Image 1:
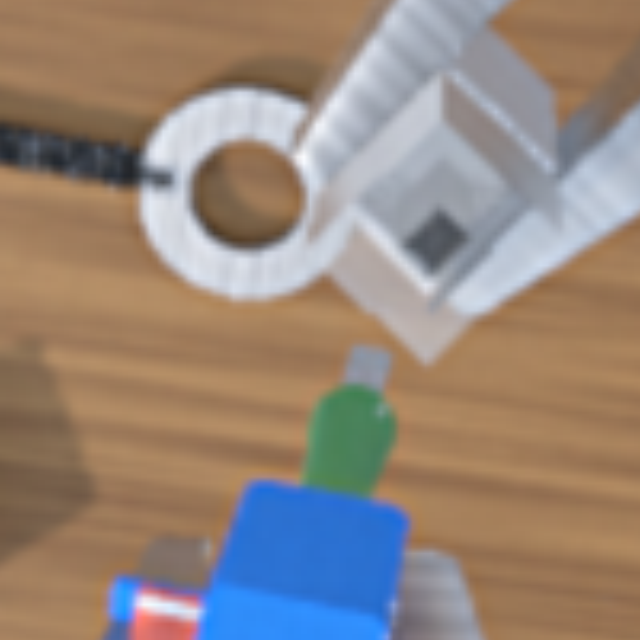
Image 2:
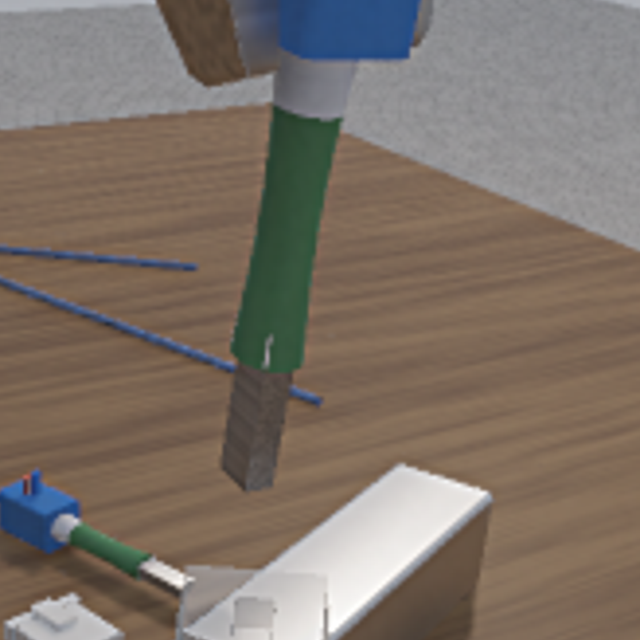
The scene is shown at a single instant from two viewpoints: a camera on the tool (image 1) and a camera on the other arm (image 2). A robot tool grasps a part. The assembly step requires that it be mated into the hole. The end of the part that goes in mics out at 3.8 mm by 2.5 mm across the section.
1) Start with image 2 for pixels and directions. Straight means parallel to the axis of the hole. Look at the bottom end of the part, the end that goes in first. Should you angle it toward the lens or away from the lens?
toward

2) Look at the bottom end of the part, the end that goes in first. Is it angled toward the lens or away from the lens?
away

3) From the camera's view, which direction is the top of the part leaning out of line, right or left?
Right

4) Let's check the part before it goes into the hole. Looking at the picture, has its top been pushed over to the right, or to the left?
Right

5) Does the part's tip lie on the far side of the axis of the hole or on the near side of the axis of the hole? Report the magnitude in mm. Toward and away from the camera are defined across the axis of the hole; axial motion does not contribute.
7.0 mm to the far side

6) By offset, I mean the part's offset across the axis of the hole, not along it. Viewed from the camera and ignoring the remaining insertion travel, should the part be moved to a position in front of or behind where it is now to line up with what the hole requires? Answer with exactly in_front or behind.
in_front

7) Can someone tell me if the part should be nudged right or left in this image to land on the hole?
It should be nudged right.

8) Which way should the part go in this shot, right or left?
It should go right.

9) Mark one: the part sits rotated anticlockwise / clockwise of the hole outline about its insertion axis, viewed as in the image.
anticlockwise
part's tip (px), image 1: (367, 375)
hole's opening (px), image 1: (433, 244)
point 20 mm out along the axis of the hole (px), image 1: (425, 368)
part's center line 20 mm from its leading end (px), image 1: (336, 491)
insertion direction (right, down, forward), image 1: [0.09, -0.45, 0.89]
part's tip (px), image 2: (245, 478)
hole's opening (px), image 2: (254, 612)
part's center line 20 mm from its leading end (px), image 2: (289, 218)
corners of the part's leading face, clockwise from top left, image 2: (219, 468), (246, 464), (272, 488), (244, 493)
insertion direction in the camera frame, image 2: [-0.05, 0.82, 0.57]
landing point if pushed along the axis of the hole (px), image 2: (240, 564)
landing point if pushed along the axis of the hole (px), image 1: (373, 329)
